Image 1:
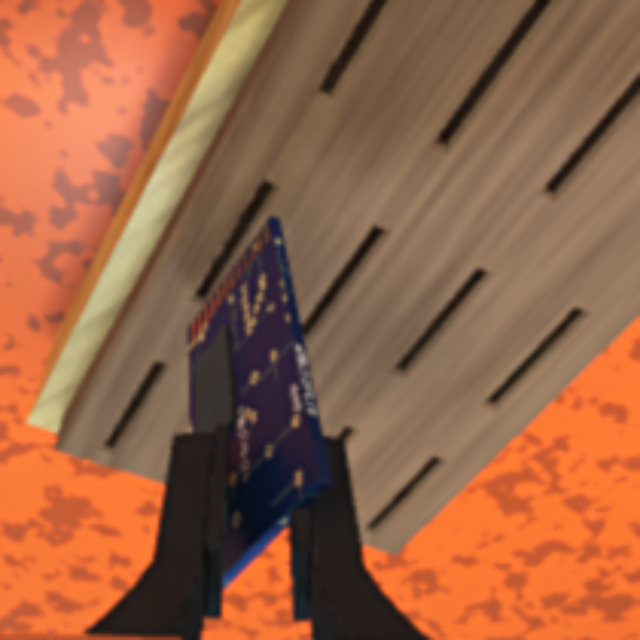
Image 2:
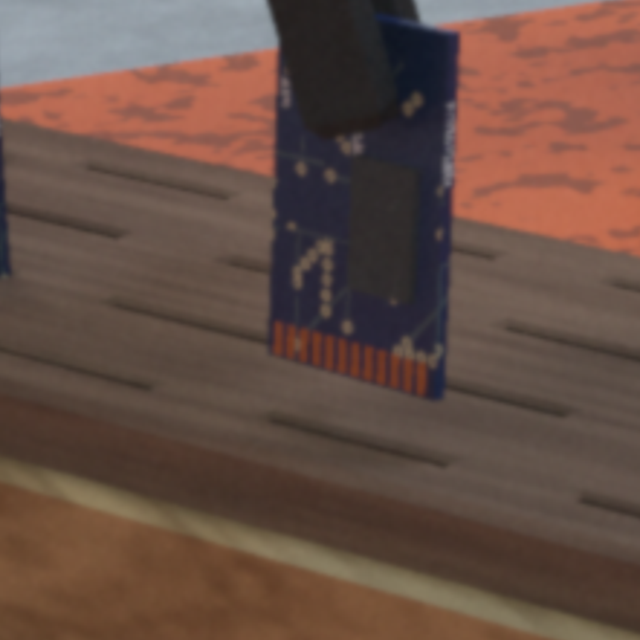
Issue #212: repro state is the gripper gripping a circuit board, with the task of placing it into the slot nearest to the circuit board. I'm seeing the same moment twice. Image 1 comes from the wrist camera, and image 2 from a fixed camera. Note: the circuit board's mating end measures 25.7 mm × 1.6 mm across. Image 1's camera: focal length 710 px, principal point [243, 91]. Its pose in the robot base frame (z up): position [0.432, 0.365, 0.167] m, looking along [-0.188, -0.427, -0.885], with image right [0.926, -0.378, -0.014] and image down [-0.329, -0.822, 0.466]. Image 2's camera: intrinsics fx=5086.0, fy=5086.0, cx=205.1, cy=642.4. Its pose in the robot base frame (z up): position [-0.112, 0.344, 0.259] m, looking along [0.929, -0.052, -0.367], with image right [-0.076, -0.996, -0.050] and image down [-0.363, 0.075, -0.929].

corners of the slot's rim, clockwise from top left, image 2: [262, 417], [274, 412], [455, 459], [443, 464]
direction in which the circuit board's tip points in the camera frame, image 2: [-0.03, 0.96, 0.29]
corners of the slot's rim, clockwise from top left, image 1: [263, 182], [275, 187], [204, 301], [194, 298]
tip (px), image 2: [354, 377]
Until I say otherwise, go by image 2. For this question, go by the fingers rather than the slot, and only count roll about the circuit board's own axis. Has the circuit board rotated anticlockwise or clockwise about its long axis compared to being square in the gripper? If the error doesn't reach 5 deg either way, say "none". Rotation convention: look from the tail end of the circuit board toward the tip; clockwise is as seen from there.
clockwise
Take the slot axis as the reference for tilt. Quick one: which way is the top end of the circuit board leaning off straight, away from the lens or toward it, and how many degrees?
Away from the lens, 5°
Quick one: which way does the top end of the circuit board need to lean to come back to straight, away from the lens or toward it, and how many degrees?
Toward the lens, 5°
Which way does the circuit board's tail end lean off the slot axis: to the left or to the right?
right
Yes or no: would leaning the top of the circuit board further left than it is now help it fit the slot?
yes
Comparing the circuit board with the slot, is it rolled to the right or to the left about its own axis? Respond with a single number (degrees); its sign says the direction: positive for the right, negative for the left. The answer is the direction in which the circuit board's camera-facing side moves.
-4
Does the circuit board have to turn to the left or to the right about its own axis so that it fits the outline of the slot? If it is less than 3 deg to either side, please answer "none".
right
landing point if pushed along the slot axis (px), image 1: [232, 245]
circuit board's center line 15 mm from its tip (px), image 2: [359, 239]
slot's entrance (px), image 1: [232, 245]
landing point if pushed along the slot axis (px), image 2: [357, 438]
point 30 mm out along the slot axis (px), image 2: [346, 168]
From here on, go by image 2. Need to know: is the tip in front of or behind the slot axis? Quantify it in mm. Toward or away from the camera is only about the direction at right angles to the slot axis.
0.0 mm
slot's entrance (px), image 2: [357, 438]
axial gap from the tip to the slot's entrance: 6.9 mm
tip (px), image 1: [231, 275]
